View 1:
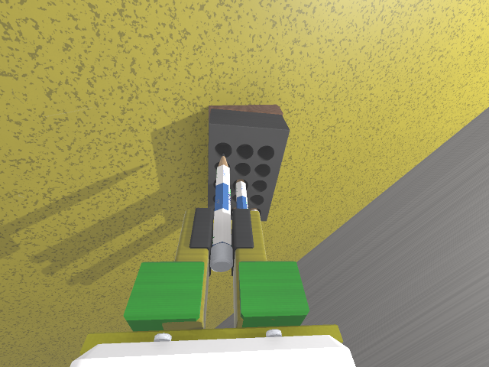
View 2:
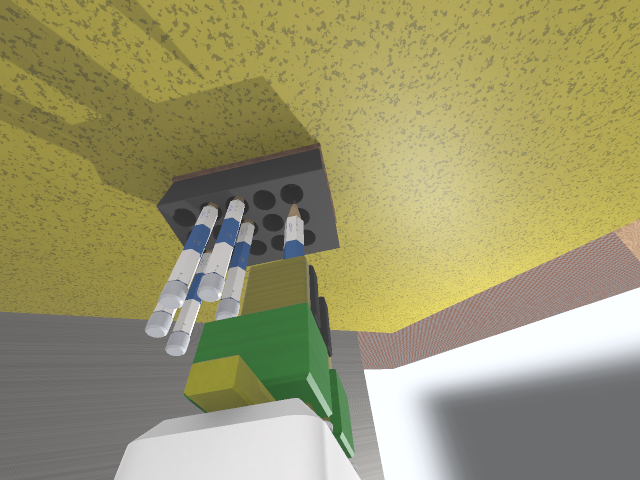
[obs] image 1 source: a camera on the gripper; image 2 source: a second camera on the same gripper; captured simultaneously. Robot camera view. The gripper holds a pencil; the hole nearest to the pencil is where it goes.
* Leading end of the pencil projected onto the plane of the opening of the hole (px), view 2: [294, 193]
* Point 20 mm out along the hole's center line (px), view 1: [222, 163]
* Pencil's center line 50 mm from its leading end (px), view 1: [222, 194]
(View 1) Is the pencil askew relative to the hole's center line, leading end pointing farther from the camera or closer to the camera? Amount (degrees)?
0°
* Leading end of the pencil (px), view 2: [294, 201]
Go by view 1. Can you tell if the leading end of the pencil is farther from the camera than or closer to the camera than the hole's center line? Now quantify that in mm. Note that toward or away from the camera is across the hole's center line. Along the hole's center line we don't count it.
Closer, 1.9 mm
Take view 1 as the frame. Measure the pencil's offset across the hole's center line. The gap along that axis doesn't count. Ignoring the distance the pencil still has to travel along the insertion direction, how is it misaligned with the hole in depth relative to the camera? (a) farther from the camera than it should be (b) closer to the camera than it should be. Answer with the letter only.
b
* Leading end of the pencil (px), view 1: [223, 154]
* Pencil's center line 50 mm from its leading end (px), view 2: [293, 254]
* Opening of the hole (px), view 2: [291, 194]
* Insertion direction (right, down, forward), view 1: [-0.06, -0.62, 0.78]
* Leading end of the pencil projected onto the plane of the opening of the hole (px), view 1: [223, 148]
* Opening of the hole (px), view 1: [223, 150]
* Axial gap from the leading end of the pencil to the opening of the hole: 9.0 mm
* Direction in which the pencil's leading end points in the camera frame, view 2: [-0.06, -0.63, 0.78]
